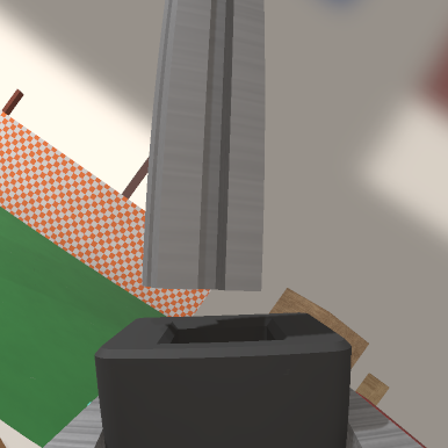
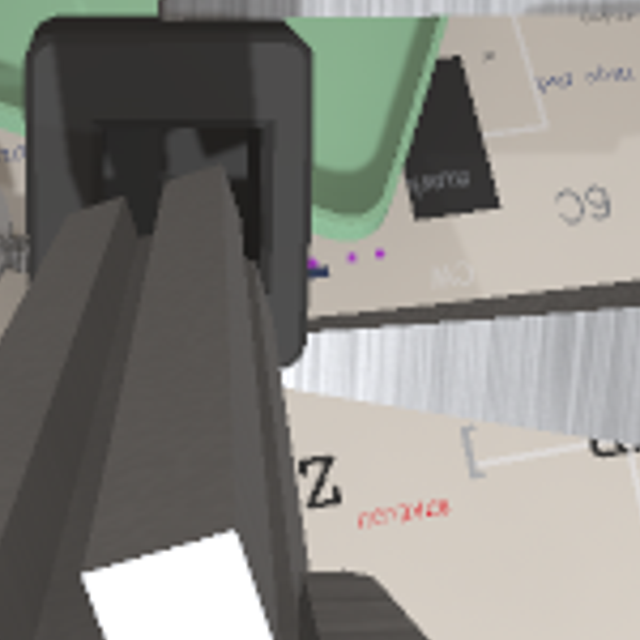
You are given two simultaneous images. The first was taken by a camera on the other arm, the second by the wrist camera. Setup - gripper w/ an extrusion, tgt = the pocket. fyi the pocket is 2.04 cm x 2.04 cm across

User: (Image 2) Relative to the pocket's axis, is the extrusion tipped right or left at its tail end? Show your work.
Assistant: Tip at [170, 264]
50 mm back along its center line: [154, 381]
If it were straight, that would be at [192, 417]
The difference has a component of 38.9 px left
At about 10.98 px/mm, that's 38.9 / 10.98 = 3.5 mm
Its tail end leans asin(3.5 / 50) = 4° that way, so its tip points right
Answer: left

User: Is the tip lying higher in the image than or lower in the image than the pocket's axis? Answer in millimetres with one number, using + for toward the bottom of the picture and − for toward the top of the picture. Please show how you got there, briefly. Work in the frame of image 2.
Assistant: Tip at [170, 264], pocket at [182, 208]
Gap along the axis ≈ 8.4 mm
Pushed straight in, it lands at [167, 246]
Its miss has a component of 38.0 px toward the bottom of the picture
Scale that way ≈ 7.5 px/mm
Offset = 38.0 / 7.5 = 5.1 mm
Answer: 5.1

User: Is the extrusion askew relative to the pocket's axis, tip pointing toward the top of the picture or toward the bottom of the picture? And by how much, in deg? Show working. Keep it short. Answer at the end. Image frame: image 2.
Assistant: Tip at [170, 264]
50 mm back along its center line: [154, 381]
If it were straight, that would be at [192, 417]
The difference has a component of 34.6 px toward the top of the picture
At about 10.21 px/mm, that's 34.6 / 10.21 = 3.4 mm
Its tail end leans asin(3.4 / 50) = 4° that way, so its tip points toward the bottom of the picture
Answer: down, 4°

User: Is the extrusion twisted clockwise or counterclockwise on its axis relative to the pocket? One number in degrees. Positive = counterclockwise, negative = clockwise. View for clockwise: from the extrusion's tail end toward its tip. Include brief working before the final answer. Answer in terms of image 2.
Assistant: Across its tip, its midline runs from [94, 289] to [247, 239]
Matched to the pocket, that would run from [89, 263] to [251, 265]
So it's rolled about 19° counterclockwise
Answer: 19

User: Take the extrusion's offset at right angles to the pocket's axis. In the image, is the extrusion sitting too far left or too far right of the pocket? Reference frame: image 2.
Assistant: Left

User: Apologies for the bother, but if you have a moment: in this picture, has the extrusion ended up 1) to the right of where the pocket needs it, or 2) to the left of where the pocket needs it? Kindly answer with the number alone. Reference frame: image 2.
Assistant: 2
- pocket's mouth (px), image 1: [222, 329]
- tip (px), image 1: [196, 288]
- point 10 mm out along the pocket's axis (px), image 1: [220, 280]
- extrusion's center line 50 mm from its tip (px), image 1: [206, 68]
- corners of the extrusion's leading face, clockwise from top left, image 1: [141, 285], [225, 288], [261, 291], [157, 288]
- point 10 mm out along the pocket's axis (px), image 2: [186, 228]
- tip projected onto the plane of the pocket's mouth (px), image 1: [198, 328]
